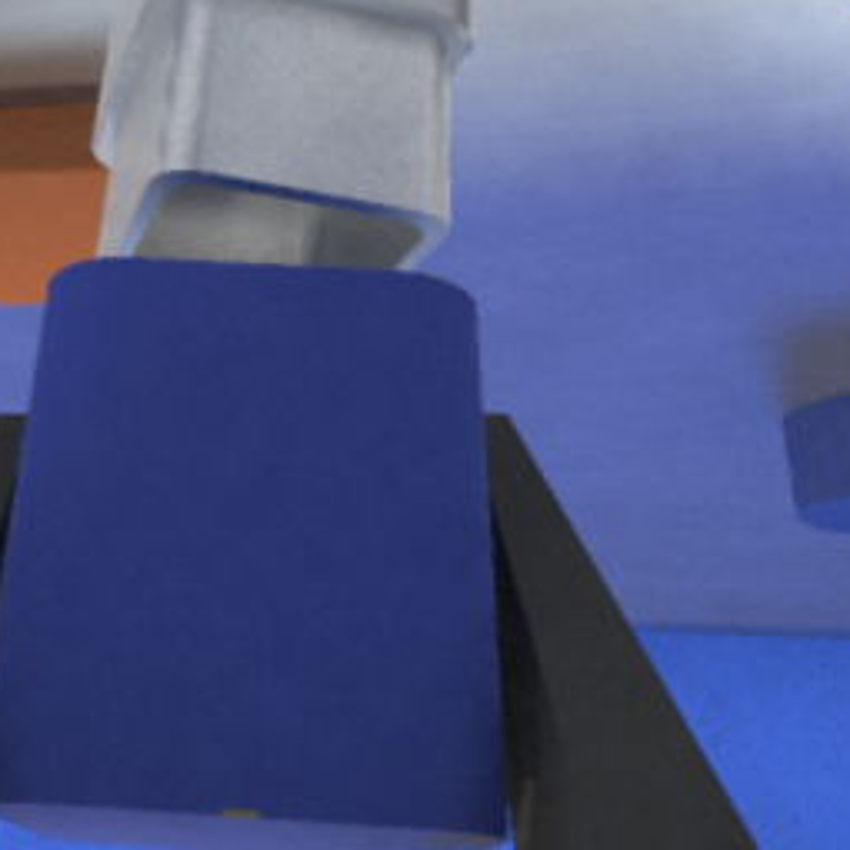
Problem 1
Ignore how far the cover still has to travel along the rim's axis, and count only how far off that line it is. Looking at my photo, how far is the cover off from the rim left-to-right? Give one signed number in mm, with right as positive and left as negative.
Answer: +1 mm

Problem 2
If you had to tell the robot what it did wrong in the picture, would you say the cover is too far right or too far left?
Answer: I'd say it's too far right.

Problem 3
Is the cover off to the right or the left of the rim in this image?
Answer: The right

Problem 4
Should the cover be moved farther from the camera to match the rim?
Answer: Yes

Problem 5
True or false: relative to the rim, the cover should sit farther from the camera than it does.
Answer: True
